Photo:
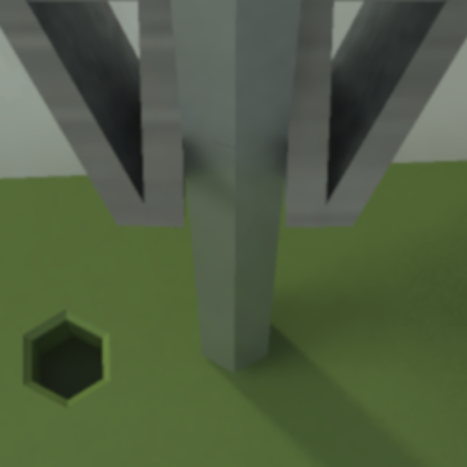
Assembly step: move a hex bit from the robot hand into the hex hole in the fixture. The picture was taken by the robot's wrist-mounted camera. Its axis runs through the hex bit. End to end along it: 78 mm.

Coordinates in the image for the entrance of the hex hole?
(66,358)
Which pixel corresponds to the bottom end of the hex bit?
(234,337)
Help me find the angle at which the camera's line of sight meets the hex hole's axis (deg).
12
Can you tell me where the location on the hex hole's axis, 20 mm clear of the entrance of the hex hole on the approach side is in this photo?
(36,292)
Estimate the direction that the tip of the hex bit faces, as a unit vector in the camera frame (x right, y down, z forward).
[0.03, 0.26, 0.97]
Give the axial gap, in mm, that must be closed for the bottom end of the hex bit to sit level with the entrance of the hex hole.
Can't tell exactly from nearly end-on: probably 0 to 10 mm. A look from the side would settle it.
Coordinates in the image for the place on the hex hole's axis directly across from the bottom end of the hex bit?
(66,357)
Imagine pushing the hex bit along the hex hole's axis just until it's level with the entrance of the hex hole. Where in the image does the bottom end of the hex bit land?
(234,337)
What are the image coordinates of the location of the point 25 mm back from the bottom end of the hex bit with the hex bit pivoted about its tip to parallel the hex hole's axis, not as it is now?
(235,245)
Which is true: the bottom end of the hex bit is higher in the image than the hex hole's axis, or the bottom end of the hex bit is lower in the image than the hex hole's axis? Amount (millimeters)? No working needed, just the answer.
1.4 mm higher
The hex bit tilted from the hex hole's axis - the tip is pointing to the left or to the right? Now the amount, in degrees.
0 degrees
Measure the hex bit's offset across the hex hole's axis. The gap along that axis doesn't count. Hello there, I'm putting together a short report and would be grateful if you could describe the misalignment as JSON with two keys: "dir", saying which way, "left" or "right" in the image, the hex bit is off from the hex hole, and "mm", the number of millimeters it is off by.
{"dir": "right", "mm": 11.3}
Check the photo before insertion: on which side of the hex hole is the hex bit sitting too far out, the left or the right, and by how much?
The right, 11.3 mm
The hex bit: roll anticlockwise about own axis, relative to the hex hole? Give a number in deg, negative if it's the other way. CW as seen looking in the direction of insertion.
-3
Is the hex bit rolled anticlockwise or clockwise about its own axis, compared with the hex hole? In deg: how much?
3 degrees clockwise
